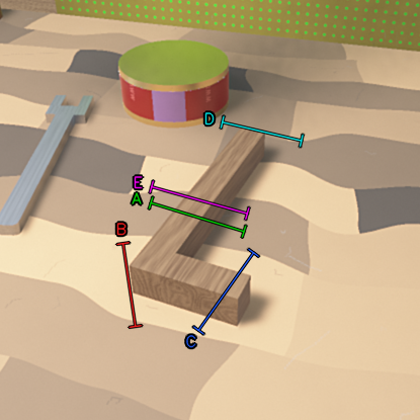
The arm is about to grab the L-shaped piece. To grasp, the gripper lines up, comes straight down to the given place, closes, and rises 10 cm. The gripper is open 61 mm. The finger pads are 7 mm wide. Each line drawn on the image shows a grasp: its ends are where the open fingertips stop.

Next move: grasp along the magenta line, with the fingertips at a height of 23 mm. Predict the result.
The fingers miss it, and close on air.
